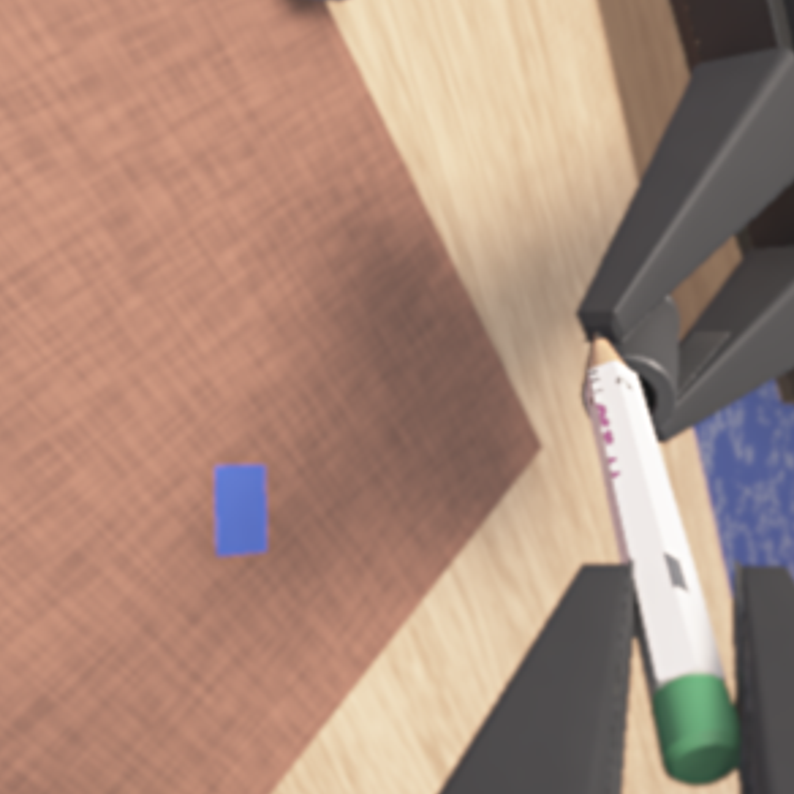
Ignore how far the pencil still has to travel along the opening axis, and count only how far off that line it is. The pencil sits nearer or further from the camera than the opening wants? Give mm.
Nearer, 13.0 mm.
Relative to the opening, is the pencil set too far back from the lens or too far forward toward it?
Too far forward toward the lens, 13.0 mm.
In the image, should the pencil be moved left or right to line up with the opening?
Right
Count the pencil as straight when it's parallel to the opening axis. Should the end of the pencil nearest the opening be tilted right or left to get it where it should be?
right
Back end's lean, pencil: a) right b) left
a
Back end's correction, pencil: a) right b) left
b
